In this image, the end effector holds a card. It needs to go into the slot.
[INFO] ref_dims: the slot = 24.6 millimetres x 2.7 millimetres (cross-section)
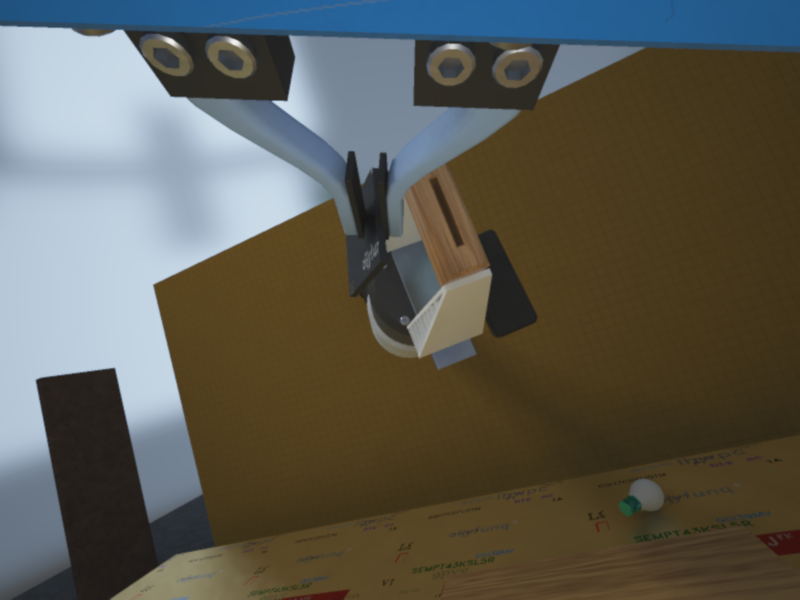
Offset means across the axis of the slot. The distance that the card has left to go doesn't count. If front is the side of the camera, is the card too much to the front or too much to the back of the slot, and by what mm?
Too much to the front, 23.5 mm.

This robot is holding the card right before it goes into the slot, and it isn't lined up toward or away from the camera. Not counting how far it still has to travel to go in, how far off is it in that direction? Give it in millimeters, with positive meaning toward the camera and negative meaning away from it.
+23.5 mm

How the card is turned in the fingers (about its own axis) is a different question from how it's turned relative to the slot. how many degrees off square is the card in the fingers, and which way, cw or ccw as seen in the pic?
9° ccw

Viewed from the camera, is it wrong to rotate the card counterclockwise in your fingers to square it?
Yes

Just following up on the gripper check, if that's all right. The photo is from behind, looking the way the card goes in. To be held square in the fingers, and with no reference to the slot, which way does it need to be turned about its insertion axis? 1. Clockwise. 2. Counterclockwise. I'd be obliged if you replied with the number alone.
1

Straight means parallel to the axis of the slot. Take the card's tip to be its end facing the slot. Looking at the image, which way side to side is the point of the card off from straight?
Left

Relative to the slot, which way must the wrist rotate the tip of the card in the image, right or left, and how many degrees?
Right, 14 degrees

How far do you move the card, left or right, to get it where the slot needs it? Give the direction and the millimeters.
27.0 mm right

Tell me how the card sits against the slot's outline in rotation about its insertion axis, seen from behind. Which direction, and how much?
Clockwise, 17 degrees

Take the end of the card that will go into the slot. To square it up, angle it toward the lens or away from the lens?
Away from the lens
